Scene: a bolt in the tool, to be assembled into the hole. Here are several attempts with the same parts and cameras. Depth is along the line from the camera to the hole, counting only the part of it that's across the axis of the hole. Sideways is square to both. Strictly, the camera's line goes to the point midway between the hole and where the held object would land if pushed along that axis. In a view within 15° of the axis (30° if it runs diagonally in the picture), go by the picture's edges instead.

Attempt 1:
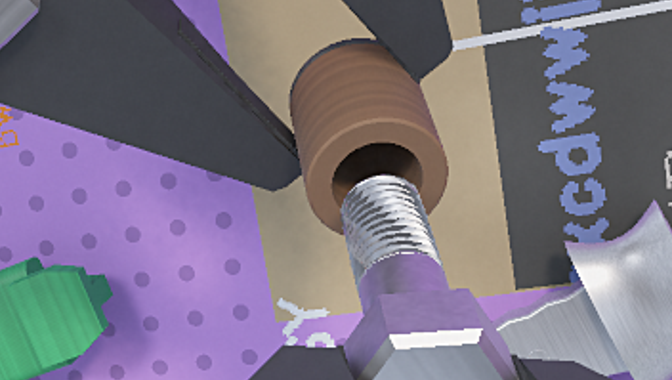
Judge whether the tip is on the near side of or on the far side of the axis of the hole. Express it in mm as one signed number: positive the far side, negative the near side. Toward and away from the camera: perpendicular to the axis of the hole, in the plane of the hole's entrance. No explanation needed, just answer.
+0.2
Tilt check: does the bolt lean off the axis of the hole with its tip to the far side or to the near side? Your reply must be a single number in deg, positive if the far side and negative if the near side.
0.0

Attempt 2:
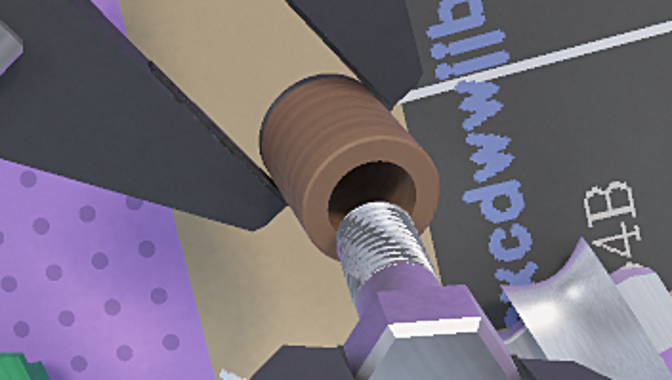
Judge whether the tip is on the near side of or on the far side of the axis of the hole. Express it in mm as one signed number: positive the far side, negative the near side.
+2.2
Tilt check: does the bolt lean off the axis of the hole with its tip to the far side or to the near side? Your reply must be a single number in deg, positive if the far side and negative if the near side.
+5.7

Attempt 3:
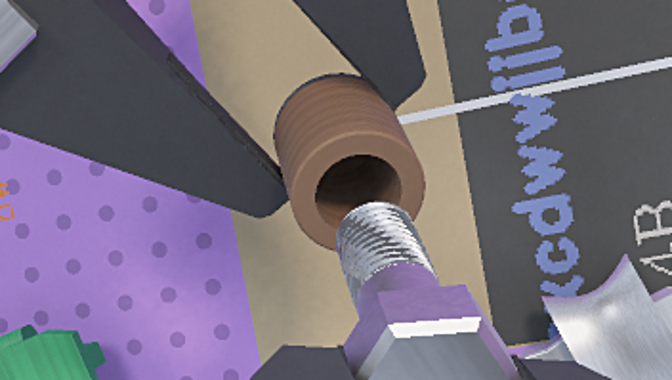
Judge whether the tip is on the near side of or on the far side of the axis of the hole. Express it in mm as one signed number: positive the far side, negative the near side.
0.0
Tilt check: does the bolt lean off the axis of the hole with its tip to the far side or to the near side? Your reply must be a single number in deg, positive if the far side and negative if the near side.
0.0

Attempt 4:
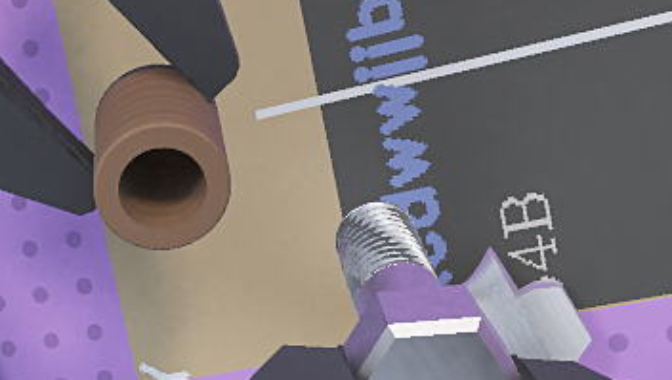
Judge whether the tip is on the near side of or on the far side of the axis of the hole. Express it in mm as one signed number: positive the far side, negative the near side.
+10.7
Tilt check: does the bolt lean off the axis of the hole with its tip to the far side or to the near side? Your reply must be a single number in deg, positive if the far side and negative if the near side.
0.0

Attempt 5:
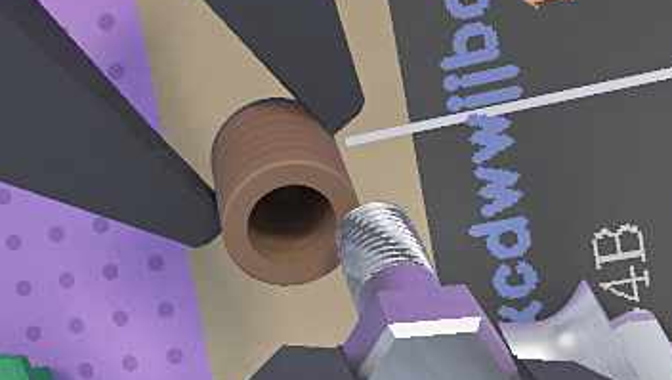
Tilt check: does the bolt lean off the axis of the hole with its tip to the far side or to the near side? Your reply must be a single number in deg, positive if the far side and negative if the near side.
0.0

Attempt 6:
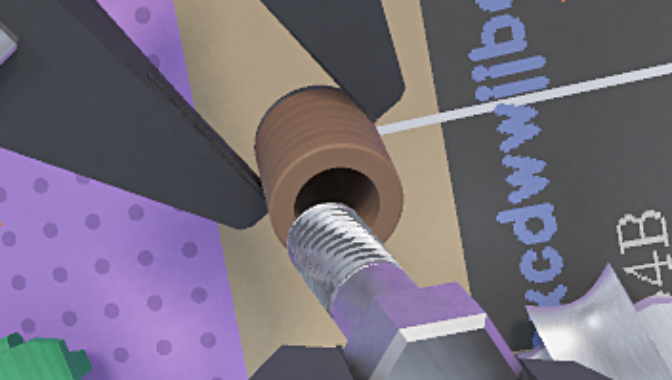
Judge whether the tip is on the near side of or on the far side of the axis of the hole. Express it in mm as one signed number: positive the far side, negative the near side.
-3.0

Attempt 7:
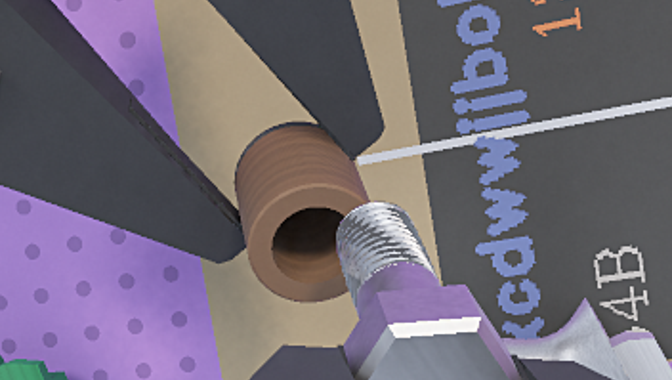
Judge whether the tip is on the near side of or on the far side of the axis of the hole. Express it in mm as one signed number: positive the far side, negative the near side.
-3.9
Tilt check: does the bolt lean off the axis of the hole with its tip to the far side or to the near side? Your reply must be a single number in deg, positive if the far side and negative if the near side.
0.0

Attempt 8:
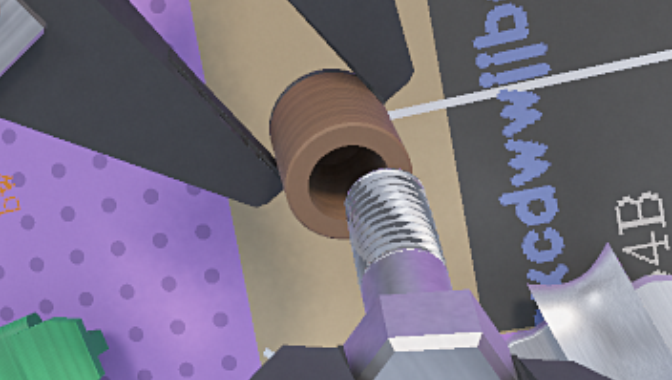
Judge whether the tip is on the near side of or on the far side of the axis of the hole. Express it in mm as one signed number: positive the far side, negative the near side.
-7.0
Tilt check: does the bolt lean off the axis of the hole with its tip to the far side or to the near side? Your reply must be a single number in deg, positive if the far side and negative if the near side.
-7.9
